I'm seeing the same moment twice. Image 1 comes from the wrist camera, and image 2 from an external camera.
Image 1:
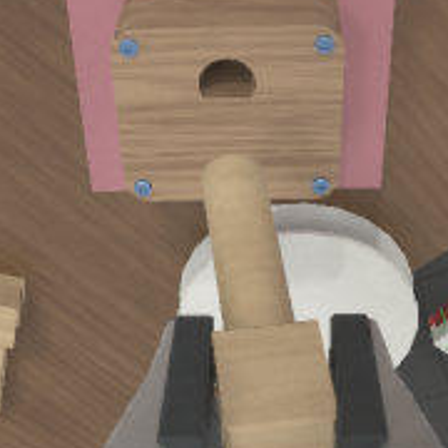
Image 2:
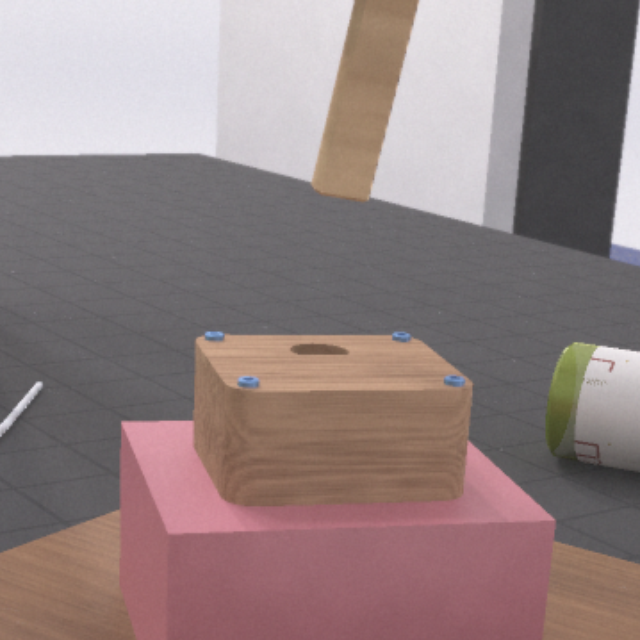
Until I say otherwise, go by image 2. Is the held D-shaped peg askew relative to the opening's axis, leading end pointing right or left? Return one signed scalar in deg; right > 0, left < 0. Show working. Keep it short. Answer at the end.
Leading end at (339, 194)
30 mm back along its center line: (367, 79)
If it were straight, that would be at (346, 73)
The difference has a component of 21.4 px right
At about 3.98 px/mm, that's 21.4 / 3.98 = 5.4 mm
Its back end leans asin(5.4 / 30) = 10° that way, so its leading end points left
Final answer: -10
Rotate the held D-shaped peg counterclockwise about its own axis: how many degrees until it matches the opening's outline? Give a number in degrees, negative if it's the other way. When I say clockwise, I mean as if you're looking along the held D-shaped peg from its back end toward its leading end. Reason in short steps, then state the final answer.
Across its leading end, its midline runs from (314, 189) to (363, 198)
Matched to the opening, that would run from (314, 189) to (363, 198)
So it's rolled about 0°
Final answer: 0
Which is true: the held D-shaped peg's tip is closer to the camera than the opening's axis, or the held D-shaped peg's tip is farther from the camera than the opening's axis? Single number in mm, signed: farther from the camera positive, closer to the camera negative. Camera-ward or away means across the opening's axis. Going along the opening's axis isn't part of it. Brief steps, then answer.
Image 2: leading end at (339, 194), opening at (319, 350)
Image 1: leading end at (232, 174), opening at (227, 84)
Let g be the gap along the axis, d the offset away from image 2's camera, and s the offset to the right in image 2
s ≈ 2.9 mm
In image 2 it looks 40.5 mm out along the axis: 0.97 g + 0.23 d = 40.5
In image 1 it looks 22.0 mm out along the axis: 0.49 g - 0.86 d + 0.15 s = 22.0
Solving: g = 42.0 mm, d = -1.1 mm
Final answer: -1.1
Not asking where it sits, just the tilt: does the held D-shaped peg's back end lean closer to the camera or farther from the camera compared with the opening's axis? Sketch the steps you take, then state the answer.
If it were straight, the held D-shaped peg would be seen about 82° from end-on
It's seen about 75° from end-on
Its back end leans 82 - 75 = 7° closer to the camera, so its leading end points farther from the camera
Final answer: Closer
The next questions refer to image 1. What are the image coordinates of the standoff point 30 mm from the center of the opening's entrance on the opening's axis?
(223, 141)
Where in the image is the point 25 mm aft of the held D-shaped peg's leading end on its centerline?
(245, 249)
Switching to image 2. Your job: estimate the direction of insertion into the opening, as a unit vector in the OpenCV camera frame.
[-0.07, 0.94, 0.35]
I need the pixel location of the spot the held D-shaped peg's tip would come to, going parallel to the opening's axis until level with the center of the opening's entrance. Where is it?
(330, 352)
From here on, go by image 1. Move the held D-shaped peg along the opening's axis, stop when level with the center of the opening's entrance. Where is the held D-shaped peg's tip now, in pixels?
(236, 90)
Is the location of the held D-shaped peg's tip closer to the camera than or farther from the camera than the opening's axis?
Farther
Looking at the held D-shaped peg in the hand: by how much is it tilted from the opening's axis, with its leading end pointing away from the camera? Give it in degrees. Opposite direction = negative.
-9
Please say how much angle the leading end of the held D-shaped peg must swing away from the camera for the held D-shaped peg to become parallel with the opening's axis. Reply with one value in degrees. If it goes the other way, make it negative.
9
